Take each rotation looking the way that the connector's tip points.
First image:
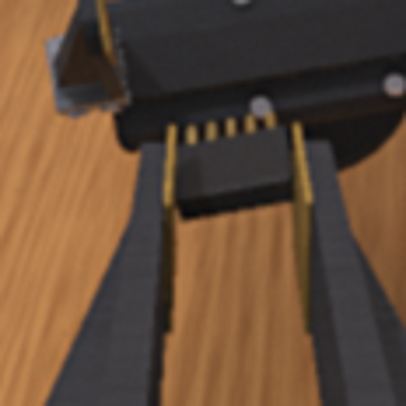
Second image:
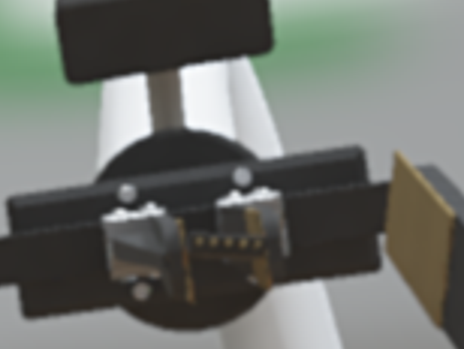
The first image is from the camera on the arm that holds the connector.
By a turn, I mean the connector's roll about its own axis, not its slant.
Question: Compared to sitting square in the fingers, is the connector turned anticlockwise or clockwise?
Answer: anticlockwise
